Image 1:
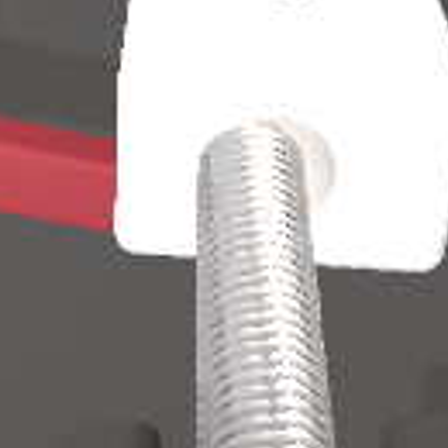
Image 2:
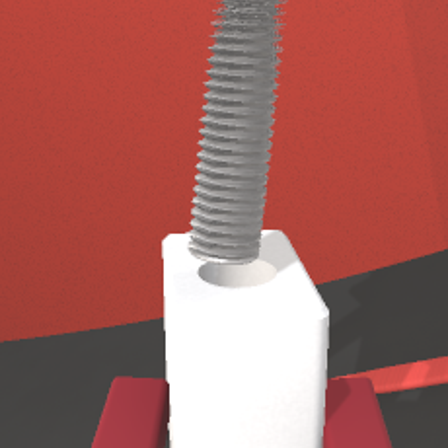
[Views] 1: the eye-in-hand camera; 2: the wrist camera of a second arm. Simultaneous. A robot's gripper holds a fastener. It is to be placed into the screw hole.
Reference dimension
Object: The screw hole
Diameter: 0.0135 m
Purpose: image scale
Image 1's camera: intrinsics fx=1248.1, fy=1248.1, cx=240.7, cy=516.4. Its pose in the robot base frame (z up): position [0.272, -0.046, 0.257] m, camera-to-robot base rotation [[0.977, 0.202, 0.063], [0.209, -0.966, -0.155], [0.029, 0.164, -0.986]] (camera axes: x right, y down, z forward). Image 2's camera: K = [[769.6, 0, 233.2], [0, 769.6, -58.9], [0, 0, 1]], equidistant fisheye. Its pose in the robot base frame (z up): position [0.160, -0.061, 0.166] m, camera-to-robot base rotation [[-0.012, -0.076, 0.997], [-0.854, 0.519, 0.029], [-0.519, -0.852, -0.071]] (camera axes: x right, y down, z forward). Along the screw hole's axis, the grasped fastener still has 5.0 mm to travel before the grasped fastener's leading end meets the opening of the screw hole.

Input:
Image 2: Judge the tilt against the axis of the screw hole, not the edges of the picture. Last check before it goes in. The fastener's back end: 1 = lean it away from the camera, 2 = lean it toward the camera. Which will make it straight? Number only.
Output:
2

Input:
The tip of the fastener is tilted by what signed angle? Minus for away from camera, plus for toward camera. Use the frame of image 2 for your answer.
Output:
+2°

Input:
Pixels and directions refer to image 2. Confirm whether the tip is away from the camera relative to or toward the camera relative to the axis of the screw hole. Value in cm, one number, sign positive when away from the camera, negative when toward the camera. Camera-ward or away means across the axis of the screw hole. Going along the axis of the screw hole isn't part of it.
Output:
-0.4

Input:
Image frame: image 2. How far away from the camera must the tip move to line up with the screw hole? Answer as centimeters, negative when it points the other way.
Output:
0.4

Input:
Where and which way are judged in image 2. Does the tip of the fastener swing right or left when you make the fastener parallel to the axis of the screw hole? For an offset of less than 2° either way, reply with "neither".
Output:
Right

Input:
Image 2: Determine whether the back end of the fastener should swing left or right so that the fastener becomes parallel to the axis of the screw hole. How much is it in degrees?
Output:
Left, 6°

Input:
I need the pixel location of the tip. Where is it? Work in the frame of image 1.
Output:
(250, 168)

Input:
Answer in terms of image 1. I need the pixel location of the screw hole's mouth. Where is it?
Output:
(277, 173)

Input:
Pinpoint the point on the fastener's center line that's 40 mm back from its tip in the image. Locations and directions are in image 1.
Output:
(264, 417)

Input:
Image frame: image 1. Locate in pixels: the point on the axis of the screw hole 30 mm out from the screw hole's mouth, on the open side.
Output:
(289, 314)

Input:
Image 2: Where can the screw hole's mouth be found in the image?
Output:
(237, 271)

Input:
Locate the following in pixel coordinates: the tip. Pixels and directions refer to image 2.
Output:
(223, 253)

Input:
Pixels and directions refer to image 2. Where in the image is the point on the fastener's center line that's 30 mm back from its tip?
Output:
(242, 74)

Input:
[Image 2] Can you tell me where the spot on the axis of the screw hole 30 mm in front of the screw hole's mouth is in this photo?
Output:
(237, 100)

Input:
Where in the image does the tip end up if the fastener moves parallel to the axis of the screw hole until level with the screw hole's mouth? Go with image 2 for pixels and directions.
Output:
(223, 280)

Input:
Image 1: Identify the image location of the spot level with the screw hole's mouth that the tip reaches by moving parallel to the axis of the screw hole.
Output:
(249, 148)

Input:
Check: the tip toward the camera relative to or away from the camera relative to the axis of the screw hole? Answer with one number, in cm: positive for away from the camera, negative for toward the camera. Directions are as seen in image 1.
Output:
-0.3

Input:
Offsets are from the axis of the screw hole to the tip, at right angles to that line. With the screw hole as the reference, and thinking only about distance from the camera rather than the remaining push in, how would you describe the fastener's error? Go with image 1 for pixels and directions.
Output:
Closer to the camera than the target
